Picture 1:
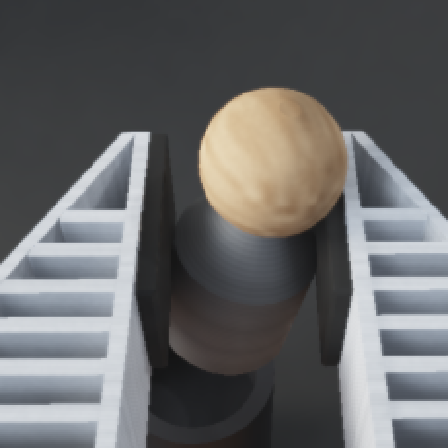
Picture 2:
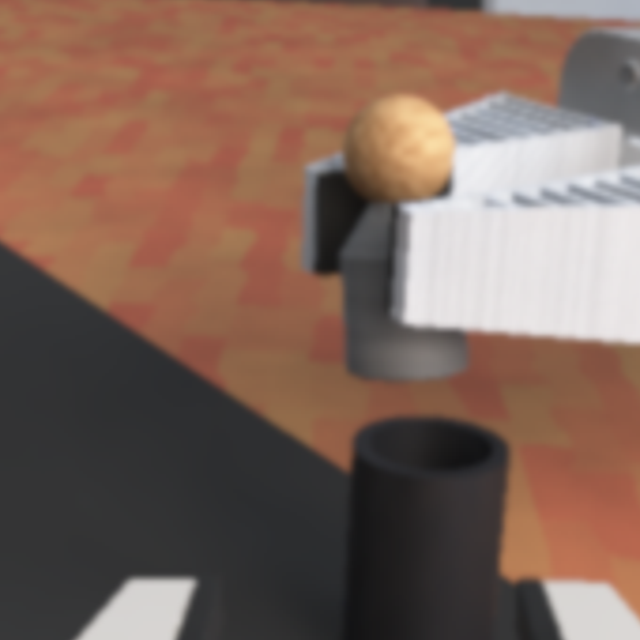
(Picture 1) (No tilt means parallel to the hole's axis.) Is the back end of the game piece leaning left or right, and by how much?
Right, 11.0°
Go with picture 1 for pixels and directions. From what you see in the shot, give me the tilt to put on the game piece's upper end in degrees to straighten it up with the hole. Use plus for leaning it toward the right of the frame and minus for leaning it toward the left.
-11.0°
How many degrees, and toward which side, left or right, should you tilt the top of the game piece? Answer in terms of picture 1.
11.0 degrees, left
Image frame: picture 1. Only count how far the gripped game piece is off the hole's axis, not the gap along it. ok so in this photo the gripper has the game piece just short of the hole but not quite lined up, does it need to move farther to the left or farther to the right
farther to the left
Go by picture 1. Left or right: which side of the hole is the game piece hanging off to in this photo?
right
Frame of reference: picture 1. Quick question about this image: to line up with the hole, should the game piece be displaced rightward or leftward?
It should be displaced leftward.
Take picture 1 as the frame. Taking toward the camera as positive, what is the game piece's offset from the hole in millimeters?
-2 mm
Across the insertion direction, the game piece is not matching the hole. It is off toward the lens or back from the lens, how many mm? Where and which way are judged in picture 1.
Back from the lens, 2 mm.
